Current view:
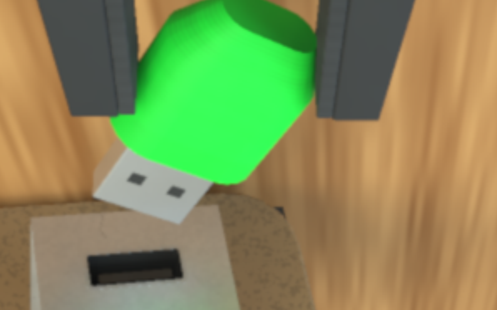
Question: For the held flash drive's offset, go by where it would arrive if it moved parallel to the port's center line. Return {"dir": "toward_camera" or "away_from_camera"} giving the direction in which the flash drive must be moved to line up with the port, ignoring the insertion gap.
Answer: {"dir": "toward_camera"}
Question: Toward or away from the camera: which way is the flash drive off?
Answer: Away from the camera
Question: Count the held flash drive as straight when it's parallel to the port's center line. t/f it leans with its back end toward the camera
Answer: false
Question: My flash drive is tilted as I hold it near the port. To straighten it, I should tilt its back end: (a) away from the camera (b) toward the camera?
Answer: b
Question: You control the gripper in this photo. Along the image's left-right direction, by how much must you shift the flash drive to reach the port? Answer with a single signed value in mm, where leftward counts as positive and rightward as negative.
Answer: -1 mm
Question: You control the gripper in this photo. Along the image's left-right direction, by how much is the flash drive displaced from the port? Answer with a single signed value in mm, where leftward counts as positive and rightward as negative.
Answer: +1 mm
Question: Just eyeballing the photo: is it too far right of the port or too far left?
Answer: It's too far left.
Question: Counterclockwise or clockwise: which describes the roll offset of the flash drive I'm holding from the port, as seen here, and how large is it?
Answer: Clockwise, 10°.
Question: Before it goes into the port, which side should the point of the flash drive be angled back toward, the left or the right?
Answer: It should be angled back toward the right.
